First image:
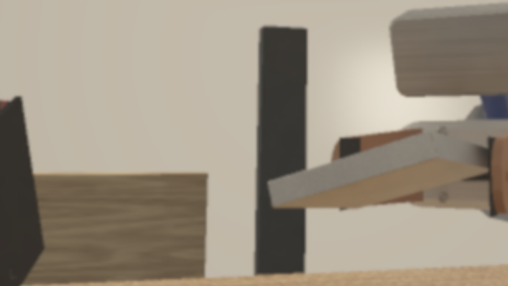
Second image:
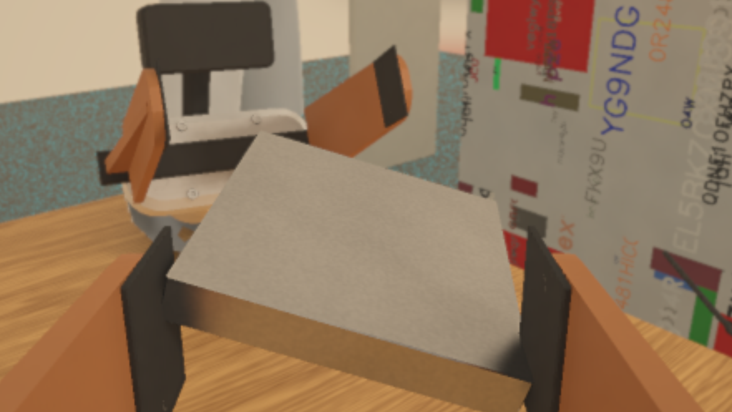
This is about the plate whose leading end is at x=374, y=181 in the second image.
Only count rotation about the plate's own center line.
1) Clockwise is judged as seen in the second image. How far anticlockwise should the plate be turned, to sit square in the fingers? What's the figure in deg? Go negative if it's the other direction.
16
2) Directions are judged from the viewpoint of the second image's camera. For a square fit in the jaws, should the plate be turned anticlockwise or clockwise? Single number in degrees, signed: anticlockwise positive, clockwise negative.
16
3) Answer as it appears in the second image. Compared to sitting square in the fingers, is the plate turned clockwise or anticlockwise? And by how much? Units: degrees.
16° clockwise
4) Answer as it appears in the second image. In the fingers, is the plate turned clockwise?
yes
